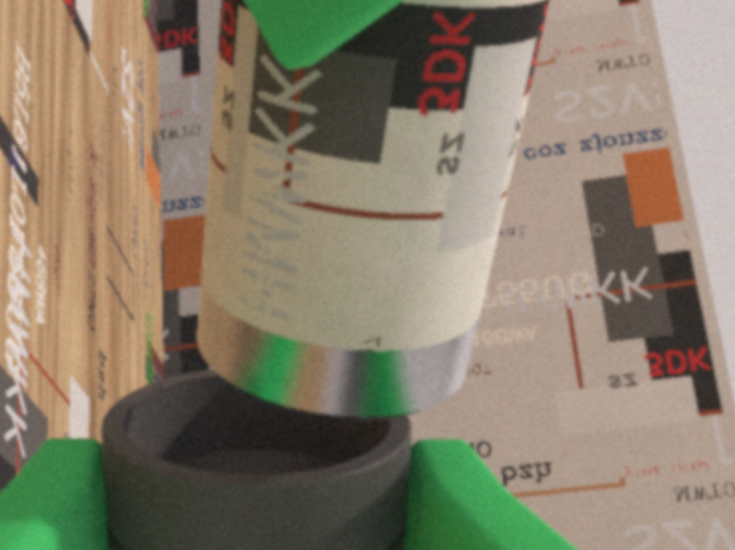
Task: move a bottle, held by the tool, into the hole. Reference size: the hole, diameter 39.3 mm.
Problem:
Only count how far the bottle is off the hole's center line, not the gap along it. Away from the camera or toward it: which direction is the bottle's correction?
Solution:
Away from the camera.
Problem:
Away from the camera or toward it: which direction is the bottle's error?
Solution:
Toward the camera.
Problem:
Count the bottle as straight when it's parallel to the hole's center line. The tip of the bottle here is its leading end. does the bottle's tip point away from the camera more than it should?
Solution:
yes
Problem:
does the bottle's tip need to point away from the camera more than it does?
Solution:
no
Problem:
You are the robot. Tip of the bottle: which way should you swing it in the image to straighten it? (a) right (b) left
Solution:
a
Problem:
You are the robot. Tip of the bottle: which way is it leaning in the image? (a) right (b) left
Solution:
b
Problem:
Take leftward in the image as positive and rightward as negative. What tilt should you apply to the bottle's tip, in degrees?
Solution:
-6°
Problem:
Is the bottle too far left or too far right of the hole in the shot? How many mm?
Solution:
Right, 10 mm
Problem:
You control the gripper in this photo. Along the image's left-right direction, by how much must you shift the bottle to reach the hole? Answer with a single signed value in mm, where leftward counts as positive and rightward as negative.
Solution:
+10 mm
